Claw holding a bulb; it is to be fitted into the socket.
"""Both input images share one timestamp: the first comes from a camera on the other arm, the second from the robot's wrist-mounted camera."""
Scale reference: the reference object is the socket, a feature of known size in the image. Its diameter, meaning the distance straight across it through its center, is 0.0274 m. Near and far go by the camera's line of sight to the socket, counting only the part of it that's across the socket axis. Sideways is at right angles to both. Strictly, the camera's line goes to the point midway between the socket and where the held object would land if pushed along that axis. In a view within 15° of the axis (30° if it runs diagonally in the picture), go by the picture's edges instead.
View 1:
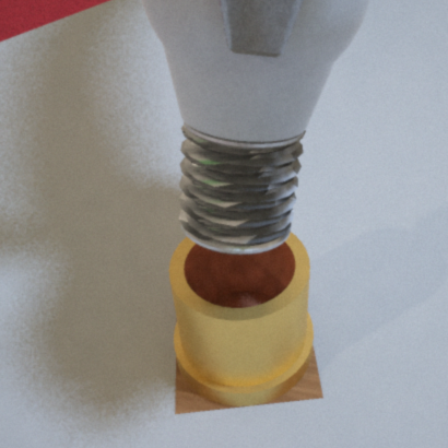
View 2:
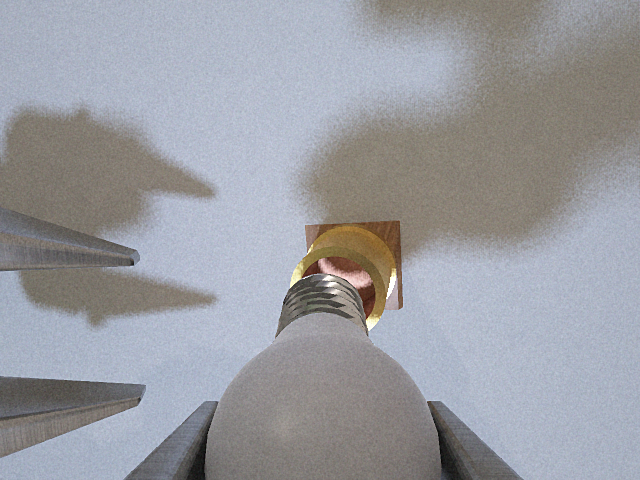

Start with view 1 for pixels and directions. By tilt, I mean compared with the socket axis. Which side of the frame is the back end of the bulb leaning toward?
Right
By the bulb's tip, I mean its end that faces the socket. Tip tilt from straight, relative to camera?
13° toward the camera.
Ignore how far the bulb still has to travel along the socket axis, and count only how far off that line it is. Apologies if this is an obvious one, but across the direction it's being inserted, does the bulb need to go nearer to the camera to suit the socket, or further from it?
further
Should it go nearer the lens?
No
